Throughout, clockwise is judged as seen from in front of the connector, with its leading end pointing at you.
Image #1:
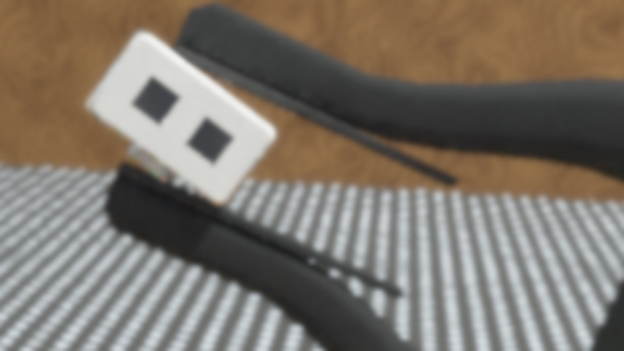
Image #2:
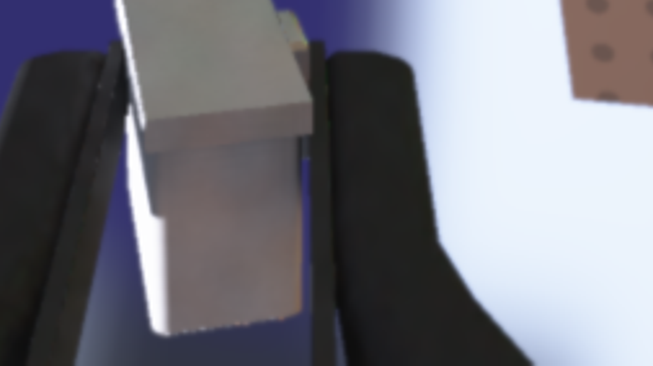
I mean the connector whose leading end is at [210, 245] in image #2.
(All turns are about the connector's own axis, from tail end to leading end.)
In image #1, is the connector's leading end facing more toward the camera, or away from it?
Toward
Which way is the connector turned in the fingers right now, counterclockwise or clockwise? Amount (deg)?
Clockwise, 12 degrees
